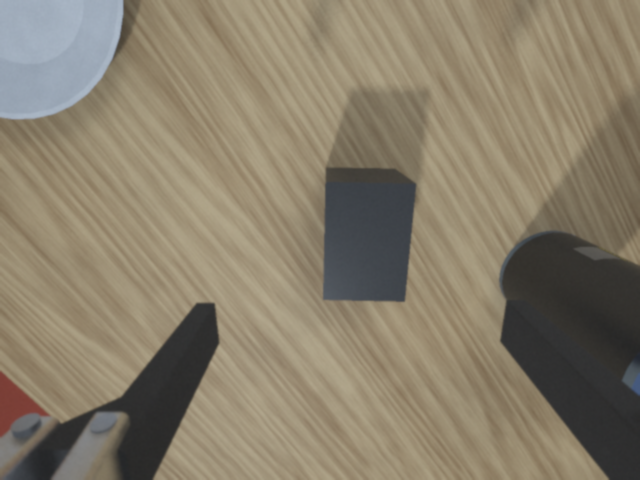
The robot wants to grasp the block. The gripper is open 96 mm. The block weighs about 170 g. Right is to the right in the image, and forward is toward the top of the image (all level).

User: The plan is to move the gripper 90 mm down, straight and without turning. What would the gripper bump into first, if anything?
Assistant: Nothing

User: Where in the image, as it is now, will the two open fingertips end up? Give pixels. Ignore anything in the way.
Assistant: (261, 240) and (430, 238)

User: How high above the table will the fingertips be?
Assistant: 50 mm

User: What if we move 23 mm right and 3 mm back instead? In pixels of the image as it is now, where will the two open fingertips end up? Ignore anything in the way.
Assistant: (284, 332) and (569, 330)
